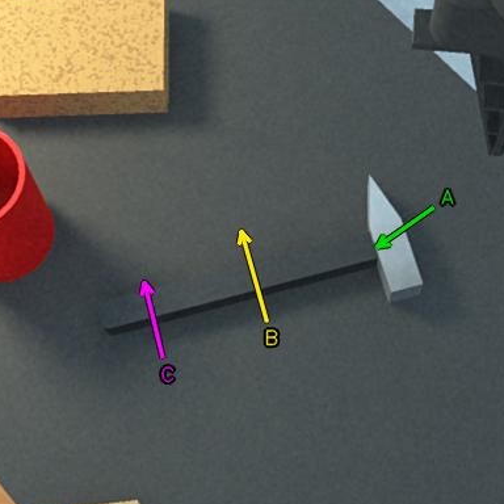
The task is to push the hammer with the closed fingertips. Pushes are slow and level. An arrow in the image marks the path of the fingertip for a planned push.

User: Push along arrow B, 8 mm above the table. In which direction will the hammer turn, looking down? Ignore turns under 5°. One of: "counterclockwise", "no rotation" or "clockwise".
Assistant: clockwise

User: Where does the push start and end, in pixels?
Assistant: From (266, 320) to (241, 231)
